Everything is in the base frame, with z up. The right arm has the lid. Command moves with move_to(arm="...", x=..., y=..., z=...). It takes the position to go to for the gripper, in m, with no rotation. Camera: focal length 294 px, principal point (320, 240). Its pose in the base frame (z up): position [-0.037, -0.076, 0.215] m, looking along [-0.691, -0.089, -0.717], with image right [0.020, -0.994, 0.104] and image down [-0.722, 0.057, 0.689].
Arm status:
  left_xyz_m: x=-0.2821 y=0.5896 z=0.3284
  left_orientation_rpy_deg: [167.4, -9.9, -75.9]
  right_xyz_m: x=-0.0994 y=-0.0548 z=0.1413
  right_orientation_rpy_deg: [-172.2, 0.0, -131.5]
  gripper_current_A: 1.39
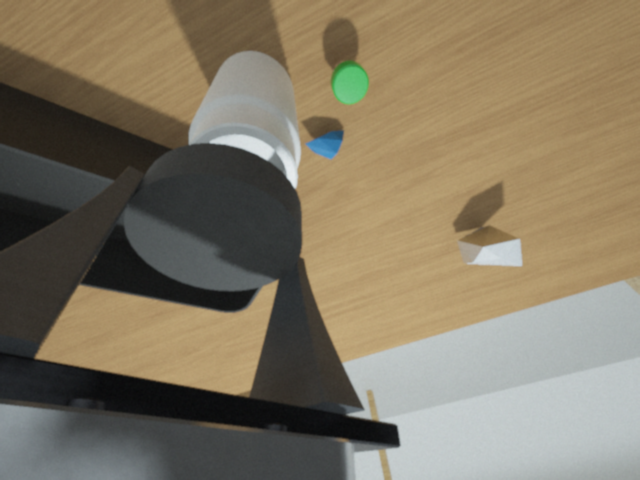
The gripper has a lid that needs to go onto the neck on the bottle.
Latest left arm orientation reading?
[167.4, -9.9, -75.9]
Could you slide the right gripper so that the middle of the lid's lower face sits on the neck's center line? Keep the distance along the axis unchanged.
move_to(arm="right", x=-0.1044, y=-0.0568, z=0.1413)
